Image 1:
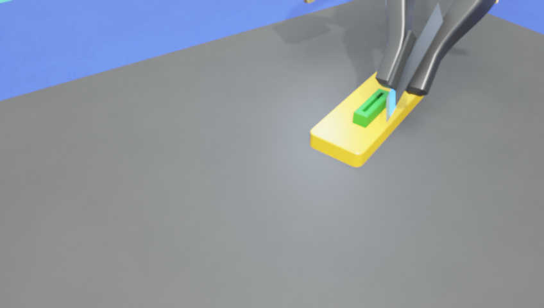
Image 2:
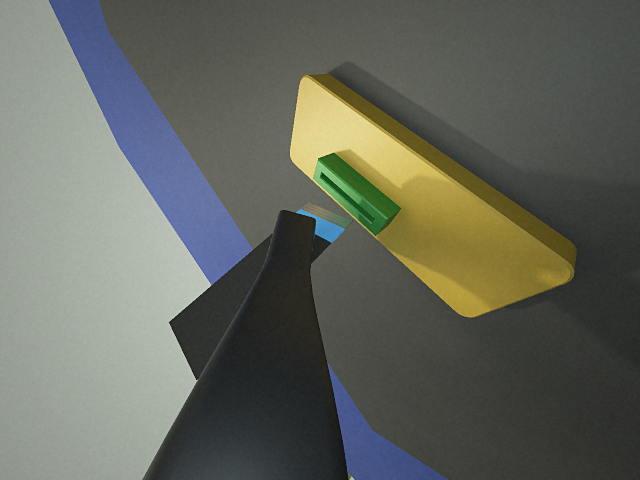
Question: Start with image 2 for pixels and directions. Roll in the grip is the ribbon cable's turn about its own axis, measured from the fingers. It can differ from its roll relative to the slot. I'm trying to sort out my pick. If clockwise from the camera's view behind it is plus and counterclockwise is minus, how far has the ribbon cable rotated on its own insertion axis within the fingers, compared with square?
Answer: -28°
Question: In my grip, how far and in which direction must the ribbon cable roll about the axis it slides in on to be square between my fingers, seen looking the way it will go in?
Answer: 28° clockwise
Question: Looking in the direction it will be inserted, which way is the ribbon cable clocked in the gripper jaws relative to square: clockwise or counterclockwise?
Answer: Counterclockwise
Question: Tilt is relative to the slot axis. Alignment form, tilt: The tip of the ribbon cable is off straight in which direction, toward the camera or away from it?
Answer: The tip is off straight by 10° toward the camera.
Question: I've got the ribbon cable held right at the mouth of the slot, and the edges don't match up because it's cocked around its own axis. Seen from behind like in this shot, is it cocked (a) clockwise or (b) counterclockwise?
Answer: b
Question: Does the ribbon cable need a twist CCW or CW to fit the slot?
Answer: It needs a 26° twist CW.
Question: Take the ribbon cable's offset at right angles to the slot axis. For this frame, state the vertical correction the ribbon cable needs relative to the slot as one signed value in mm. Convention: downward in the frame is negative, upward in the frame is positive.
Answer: +1 mm
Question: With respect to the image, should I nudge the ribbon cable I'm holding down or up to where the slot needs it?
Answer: up
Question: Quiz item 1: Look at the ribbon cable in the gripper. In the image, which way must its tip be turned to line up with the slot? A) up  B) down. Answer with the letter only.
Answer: B
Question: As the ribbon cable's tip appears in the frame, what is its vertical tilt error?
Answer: Tip tilted up
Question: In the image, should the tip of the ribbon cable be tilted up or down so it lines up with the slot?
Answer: down
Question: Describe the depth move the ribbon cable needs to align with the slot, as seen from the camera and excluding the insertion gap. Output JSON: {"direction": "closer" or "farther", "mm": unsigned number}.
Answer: {"direction": "closer", "mm": 10}
